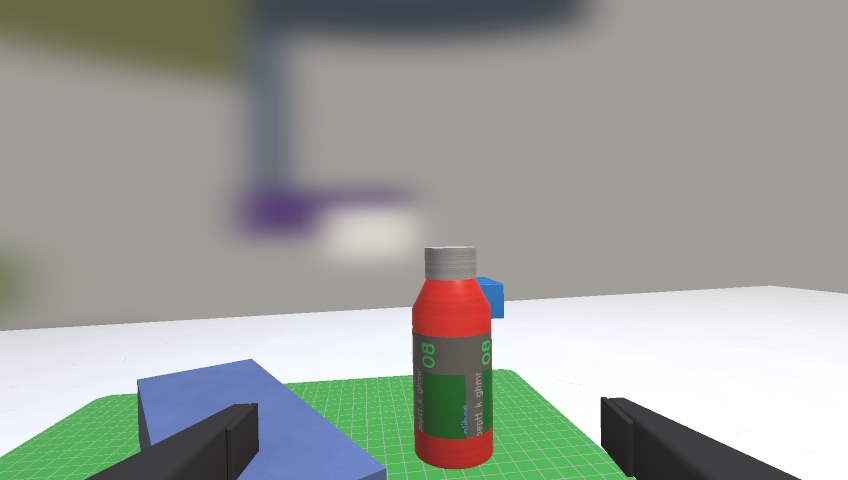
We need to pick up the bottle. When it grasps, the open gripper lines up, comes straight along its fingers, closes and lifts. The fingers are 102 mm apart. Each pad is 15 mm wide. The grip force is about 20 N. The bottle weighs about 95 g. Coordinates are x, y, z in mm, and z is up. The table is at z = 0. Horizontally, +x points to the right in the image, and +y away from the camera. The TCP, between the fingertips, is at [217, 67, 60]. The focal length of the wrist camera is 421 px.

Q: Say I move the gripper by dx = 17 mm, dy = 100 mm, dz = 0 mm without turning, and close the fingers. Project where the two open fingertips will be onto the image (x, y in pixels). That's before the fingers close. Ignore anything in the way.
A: [364, 342] and [554, 339]

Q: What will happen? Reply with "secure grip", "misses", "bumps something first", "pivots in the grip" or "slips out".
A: secure grip

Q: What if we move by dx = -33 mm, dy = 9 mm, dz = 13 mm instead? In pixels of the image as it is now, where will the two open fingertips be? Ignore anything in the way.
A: [168, 374] and [485, 369]

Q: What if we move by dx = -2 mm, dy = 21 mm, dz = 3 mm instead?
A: [276, 390] and [569, 385]

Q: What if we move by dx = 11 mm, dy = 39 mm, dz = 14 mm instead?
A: [325, 345] and [585, 341]
